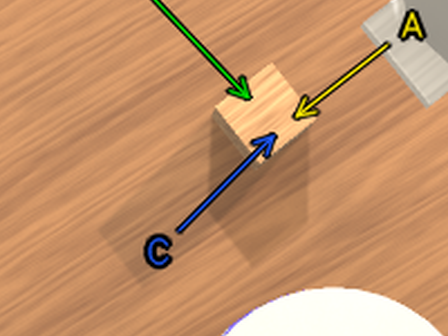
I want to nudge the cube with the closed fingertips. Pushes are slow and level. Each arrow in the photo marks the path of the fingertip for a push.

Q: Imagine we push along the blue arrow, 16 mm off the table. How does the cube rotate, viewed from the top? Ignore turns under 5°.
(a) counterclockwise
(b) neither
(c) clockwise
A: a
